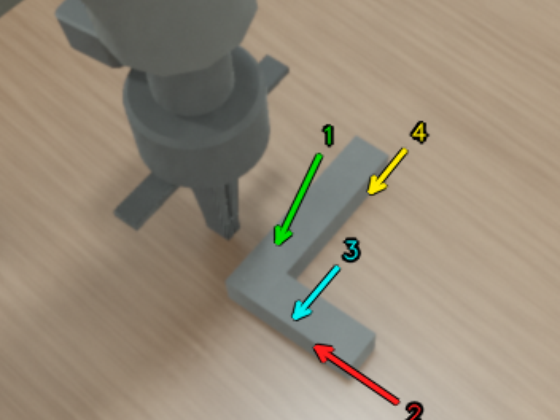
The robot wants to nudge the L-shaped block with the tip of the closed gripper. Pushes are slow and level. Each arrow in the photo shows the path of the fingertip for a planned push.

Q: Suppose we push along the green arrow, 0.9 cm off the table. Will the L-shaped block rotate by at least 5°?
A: No
